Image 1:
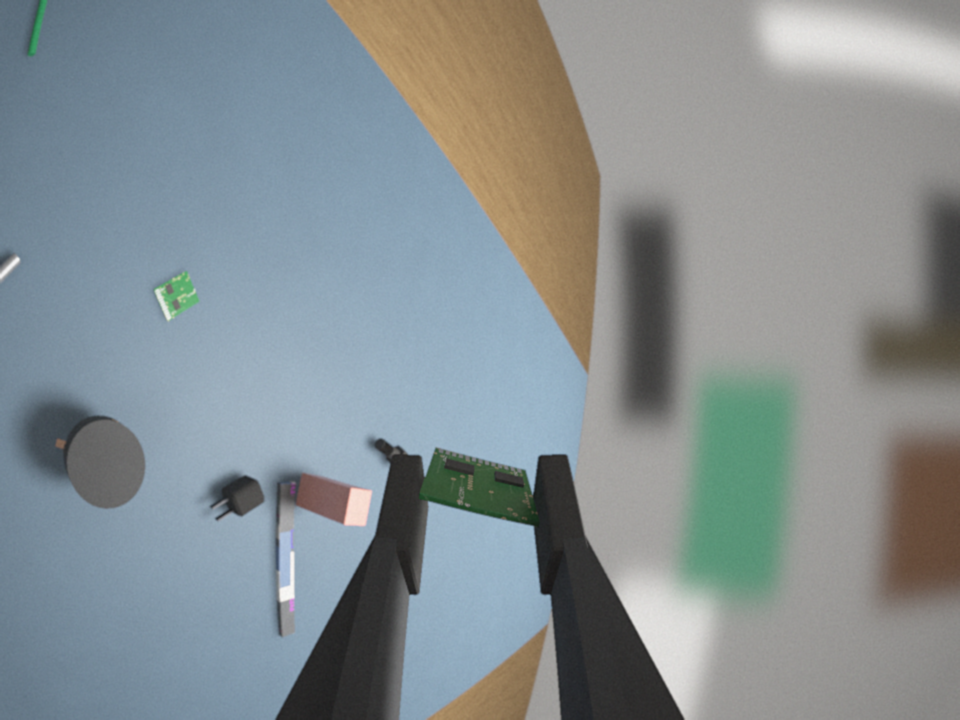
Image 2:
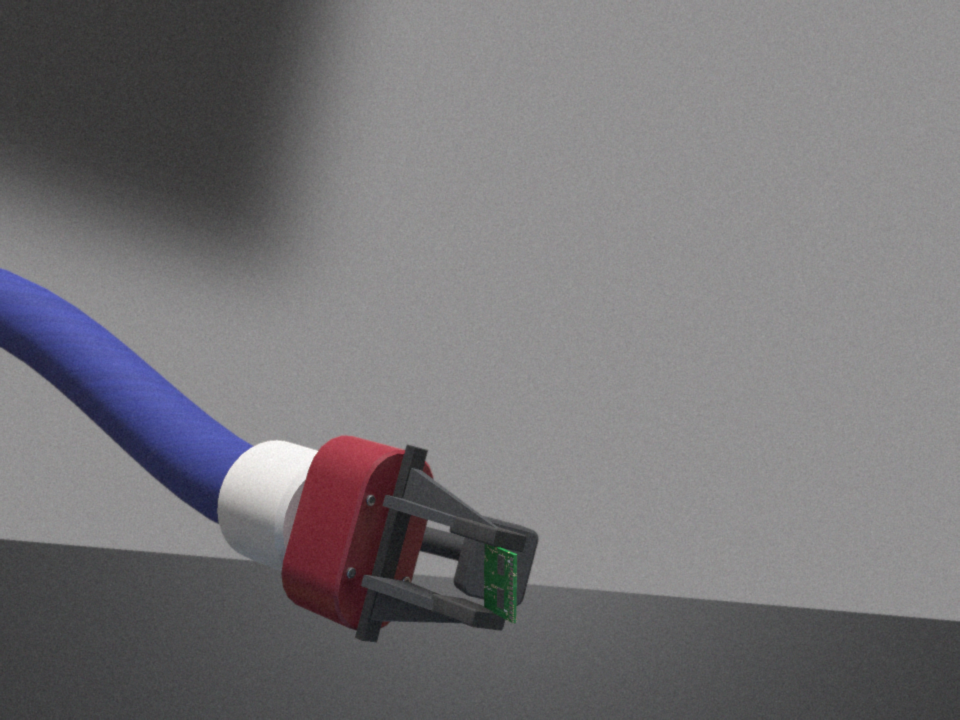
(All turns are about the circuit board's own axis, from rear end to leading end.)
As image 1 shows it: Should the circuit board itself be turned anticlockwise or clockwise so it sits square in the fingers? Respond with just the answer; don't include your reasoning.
Anticlockwise

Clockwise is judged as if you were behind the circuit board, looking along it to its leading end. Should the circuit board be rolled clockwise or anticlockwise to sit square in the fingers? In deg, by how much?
Anticlockwise, 15.2°

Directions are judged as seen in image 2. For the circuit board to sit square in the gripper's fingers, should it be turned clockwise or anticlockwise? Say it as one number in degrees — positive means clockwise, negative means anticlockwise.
15.2

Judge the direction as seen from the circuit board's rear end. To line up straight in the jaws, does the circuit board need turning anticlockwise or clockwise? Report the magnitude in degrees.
Anticlockwise, 15.2°

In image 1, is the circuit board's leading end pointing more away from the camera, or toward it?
Away
